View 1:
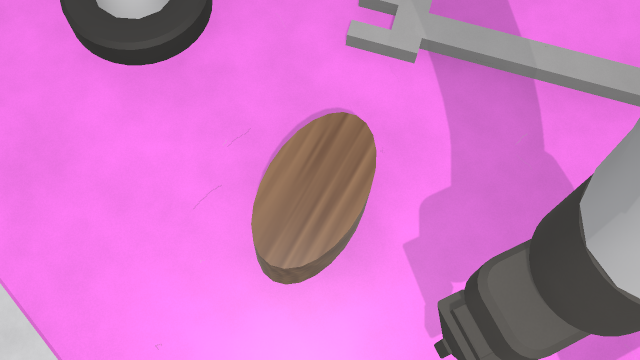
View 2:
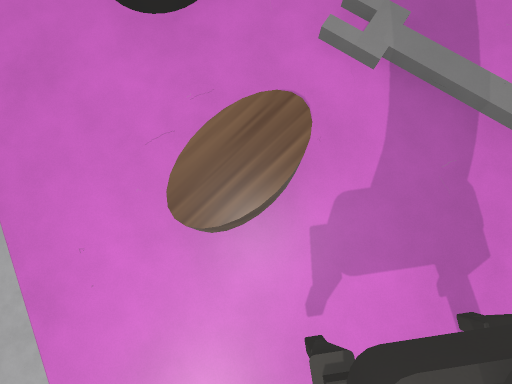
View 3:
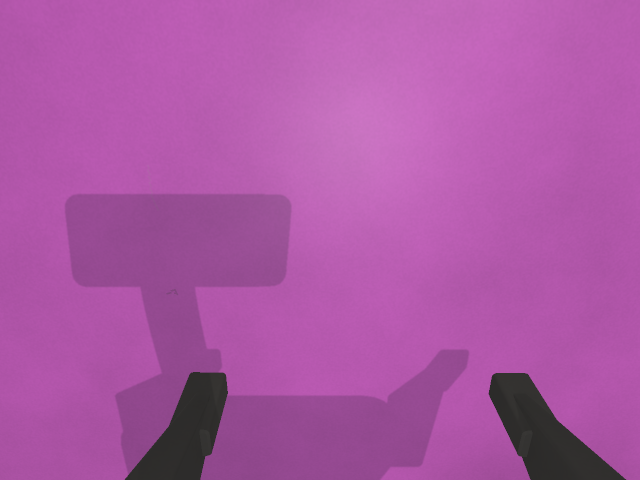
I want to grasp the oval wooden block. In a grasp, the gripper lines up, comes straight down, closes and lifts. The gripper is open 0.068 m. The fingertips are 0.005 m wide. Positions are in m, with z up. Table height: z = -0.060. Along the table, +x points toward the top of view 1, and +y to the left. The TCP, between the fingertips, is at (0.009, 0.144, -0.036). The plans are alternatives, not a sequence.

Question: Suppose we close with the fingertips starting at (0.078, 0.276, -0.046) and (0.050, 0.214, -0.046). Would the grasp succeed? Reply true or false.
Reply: true

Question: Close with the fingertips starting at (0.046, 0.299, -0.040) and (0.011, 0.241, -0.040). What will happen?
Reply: A finger catches its edge, and pushes it aside.

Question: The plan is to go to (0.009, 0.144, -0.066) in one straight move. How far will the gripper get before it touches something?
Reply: About 0.025 m
